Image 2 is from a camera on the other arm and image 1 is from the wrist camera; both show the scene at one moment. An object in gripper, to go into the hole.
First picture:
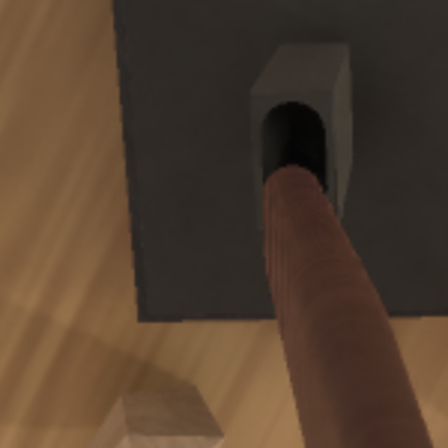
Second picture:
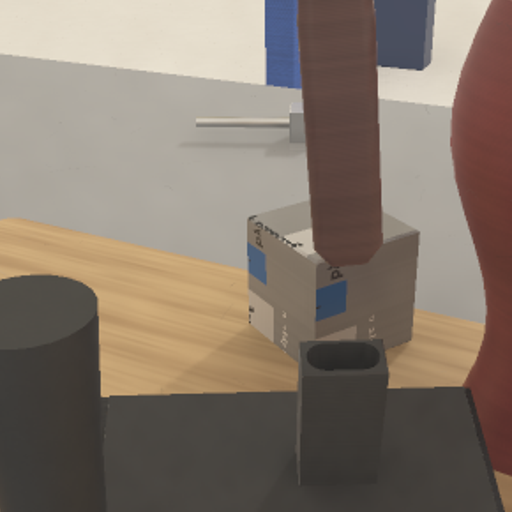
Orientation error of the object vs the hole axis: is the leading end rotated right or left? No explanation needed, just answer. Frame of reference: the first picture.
Left
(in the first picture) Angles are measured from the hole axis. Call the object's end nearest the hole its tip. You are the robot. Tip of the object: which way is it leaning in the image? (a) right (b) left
b
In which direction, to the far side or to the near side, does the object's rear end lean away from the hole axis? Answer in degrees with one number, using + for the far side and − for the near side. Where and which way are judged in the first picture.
-8
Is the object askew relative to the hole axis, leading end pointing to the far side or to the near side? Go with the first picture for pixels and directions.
Far side
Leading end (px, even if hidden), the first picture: [290, 222]
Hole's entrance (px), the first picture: [294, 162]
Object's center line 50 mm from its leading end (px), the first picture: [343, 373]
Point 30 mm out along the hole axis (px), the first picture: [268, 232]
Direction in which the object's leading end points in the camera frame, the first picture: [-0.17, -0.15, 0.98]
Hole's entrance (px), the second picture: [343, 356]
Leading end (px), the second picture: [348, 261]
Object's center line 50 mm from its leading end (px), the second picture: [336, 26]
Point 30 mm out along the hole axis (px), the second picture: [350, 253]
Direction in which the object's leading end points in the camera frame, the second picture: [0.11, 0.86, 0.50]
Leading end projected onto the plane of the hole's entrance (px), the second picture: [342, 349]
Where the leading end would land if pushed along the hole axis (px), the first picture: [310, 162]
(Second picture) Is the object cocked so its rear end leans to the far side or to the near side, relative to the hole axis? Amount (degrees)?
Far side, 10°
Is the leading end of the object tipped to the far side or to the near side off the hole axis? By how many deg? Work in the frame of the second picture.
Near side, 10°
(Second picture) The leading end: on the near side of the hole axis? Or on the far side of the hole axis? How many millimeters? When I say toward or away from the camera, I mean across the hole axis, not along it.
Far side, 2.1 mm
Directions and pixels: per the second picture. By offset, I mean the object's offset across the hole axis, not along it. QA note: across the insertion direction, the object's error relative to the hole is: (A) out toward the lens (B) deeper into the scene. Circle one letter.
B
